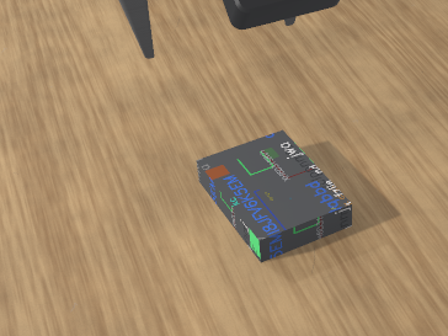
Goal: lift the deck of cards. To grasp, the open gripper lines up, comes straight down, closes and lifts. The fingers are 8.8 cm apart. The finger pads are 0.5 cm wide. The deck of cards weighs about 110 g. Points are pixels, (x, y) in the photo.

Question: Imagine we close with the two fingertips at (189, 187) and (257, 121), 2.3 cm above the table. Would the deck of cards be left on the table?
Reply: Yes.
